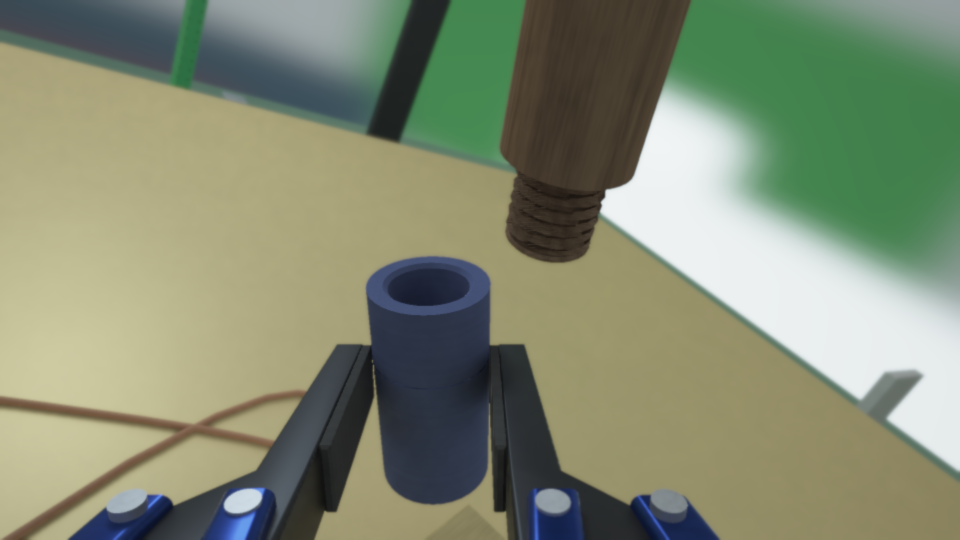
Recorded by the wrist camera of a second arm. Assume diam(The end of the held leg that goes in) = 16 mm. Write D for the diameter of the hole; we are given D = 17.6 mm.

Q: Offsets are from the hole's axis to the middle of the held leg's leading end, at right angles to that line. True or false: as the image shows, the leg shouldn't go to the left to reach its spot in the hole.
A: False
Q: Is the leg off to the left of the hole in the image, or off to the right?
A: It's off to the right.
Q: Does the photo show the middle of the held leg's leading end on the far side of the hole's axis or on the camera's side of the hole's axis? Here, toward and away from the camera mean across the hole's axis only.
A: Camera's side
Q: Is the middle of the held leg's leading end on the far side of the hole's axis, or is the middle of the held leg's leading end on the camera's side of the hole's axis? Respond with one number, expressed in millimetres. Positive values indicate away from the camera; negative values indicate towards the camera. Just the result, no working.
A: -12
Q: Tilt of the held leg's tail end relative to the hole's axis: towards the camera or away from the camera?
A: Towards
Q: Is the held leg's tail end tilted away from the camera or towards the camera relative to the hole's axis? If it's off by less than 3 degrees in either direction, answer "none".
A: Towards
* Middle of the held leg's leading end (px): (546, 239)
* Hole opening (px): (428, 282)
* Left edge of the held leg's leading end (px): (507, 234)
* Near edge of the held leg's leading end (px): (548, 262)
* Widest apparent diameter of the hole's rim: 83 px
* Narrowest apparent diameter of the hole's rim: 39 px
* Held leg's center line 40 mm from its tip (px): (605, 3)
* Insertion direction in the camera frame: [0.00, 0.89, 0.45]
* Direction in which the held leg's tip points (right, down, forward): [-0.13, 0.79, 0.60]
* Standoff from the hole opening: 16 mm
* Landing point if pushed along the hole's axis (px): (541, 312)
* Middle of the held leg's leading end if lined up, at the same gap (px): (425, 214)
